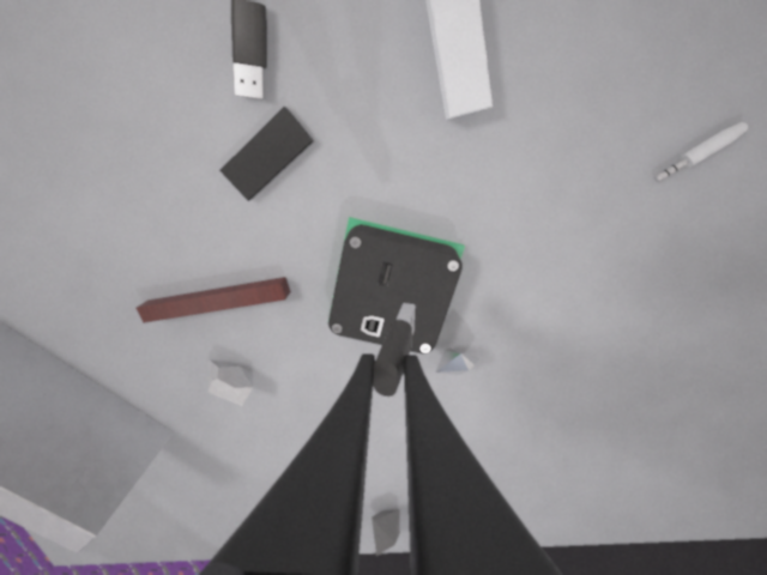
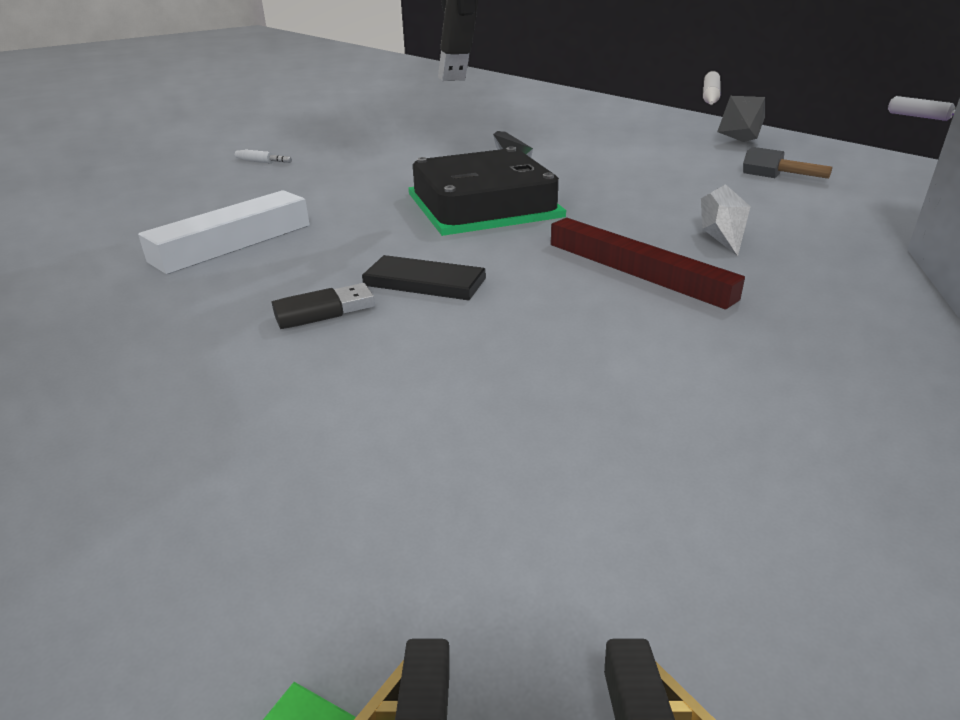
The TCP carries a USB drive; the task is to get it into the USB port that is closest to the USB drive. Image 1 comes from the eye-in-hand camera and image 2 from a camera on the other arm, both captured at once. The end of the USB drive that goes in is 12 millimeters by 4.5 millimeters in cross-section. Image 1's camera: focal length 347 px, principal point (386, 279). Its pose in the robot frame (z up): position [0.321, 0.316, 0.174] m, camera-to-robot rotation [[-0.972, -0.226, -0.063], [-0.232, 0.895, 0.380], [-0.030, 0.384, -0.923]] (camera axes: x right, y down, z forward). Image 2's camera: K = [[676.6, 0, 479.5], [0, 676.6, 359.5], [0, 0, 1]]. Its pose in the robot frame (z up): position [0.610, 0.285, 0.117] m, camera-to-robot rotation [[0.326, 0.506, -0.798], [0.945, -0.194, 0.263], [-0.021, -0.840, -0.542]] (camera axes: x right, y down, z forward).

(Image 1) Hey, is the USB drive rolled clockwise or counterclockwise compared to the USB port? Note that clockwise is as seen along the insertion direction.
counterclockwise
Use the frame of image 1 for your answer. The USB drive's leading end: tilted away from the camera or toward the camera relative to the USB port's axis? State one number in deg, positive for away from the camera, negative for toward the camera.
-4
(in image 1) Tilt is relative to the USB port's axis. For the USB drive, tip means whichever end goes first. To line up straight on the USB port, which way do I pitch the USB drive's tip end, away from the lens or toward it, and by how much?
Away from the lens, 4°
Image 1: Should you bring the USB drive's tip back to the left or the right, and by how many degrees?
The left, 13°
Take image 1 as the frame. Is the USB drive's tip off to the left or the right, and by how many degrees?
The right, 13°
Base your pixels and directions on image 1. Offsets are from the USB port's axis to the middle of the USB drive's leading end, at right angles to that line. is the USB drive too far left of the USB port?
no
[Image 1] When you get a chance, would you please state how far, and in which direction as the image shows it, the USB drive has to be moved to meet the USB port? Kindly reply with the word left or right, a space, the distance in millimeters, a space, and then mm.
left 10.2 mm
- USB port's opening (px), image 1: (385, 274)
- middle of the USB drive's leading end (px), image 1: (408, 317)
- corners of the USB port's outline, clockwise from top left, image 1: (383, 261), (393, 264), (387, 287), (377, 284)
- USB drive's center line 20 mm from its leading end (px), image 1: (396, 350)
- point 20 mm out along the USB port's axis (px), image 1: (383, 291)
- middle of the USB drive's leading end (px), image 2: (451, 79)
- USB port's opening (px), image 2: (465, 175)
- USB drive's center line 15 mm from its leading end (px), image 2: (456, 44)
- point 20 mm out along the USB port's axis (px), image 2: (463, 132)
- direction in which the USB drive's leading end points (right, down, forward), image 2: [-0.17, 0.74, 0.66]
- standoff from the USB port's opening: 41.0 mm
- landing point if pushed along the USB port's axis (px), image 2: (455, 170)
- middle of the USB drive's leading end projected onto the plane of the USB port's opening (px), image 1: (406, 276)
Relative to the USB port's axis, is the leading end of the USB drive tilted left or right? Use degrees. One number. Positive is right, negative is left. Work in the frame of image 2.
-10
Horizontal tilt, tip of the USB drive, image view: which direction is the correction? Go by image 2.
Right
